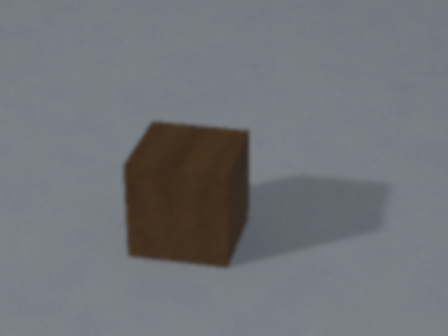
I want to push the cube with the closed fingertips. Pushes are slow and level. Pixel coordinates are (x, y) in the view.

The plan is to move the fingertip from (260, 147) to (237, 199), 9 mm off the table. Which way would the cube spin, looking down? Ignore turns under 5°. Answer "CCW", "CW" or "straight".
CW
